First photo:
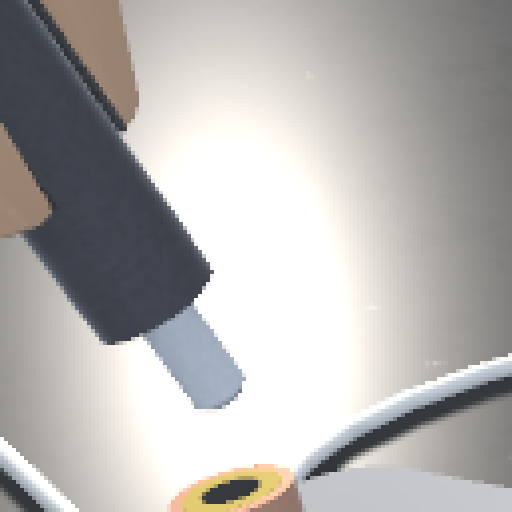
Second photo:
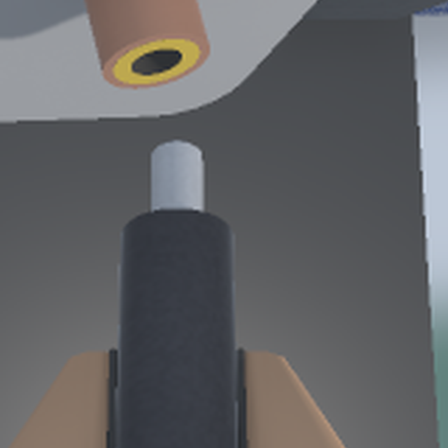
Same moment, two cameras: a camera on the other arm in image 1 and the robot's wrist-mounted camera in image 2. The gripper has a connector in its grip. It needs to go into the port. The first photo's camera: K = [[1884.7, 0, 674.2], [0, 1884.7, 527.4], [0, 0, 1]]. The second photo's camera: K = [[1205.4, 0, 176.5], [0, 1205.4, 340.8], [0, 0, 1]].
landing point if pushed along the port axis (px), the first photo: (253, 490)

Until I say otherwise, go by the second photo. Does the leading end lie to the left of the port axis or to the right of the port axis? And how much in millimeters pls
0 mm
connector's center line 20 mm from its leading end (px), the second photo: (176, 314)
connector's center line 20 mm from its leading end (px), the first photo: (96, 220)
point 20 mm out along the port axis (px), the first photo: (169, 292)
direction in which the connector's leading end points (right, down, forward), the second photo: [0.00, -0.90, 0.43]
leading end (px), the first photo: (225, 398)
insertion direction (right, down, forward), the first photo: [0.18, 0.89, 0.41]
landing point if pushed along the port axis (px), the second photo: (156, 72)

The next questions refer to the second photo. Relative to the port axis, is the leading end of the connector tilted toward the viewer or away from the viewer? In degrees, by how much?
14° away

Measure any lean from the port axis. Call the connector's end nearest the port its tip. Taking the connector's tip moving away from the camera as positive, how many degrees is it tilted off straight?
14°

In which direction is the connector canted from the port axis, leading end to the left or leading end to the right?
right

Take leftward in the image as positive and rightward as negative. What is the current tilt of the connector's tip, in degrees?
-12°
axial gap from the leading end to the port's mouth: 9 mm
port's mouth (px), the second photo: (156, 62)
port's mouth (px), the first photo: (231, 491)
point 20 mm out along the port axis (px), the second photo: (201, 232)

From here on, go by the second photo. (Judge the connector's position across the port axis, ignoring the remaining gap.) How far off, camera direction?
2 mm too far from the camera.

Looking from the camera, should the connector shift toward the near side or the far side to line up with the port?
Near side
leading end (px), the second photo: (176, 150)
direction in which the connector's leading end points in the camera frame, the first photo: [0.43, 0.73, 0.52]

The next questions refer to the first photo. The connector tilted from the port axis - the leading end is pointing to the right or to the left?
right

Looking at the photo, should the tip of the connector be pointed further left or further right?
It should be pointed further left.

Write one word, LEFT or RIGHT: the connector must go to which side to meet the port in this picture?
LEFT

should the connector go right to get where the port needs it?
no
